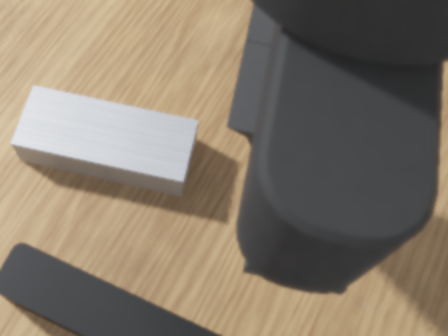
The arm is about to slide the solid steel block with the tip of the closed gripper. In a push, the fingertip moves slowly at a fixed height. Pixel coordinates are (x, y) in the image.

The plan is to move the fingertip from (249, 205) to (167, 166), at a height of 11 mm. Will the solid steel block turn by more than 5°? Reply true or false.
false
